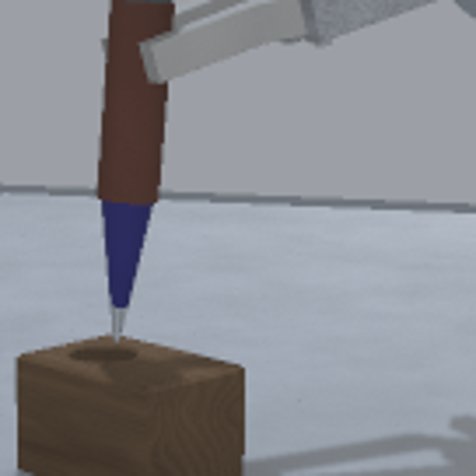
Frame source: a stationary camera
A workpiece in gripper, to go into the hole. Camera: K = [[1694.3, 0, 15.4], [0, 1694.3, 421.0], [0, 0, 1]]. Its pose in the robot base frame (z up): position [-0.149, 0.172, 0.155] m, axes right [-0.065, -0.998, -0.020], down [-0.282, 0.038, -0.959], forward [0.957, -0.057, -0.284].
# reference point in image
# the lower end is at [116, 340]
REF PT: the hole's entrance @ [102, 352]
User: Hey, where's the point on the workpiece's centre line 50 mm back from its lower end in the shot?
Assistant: [130, 166]
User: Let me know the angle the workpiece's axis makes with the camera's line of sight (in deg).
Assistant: 77 degrees
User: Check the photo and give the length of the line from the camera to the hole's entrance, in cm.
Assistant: 48.8 cm
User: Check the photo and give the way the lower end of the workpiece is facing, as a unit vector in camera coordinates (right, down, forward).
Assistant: [-0.06, 0.96, 0.28]
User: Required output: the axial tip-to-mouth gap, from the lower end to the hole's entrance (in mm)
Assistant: 3.2 mm
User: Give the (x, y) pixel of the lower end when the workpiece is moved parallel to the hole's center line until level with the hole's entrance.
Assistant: [116, 351]
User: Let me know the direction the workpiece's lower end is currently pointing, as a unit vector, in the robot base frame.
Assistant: [0.00, 0.08, -1.00]
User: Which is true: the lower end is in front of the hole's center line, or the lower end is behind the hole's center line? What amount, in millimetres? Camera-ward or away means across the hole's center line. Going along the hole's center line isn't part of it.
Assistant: Unclear from this view: somewhere between 7.0 mm in front and 11.0 mm behind. A closer look or another angle would help.
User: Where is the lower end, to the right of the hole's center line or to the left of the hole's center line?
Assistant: right
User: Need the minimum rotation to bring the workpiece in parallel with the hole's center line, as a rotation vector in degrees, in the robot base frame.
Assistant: [-5, 0, 0]
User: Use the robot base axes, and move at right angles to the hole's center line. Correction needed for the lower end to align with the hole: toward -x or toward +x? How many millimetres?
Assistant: Can't tell exactly from this view: somewhere between 10.0 mm -x and 6.0 mm +x. A closer look or another angle would help.
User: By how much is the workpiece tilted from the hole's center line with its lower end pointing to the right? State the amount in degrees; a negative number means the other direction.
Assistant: -4
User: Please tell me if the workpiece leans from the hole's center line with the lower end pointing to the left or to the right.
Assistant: left
